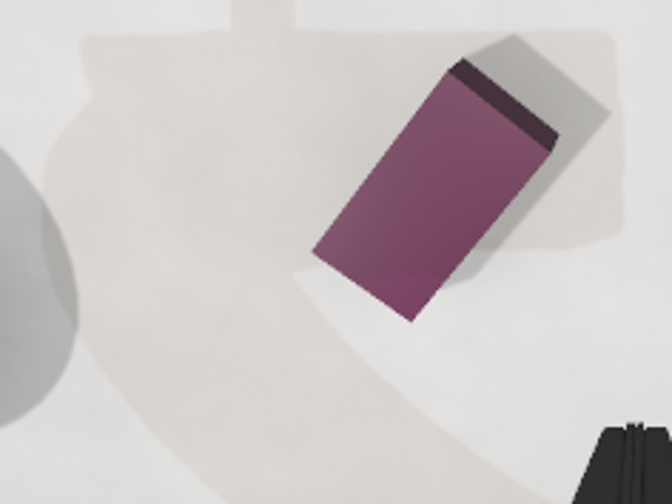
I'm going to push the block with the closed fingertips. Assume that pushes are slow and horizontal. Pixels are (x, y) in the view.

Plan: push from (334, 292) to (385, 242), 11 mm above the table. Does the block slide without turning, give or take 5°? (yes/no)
yes
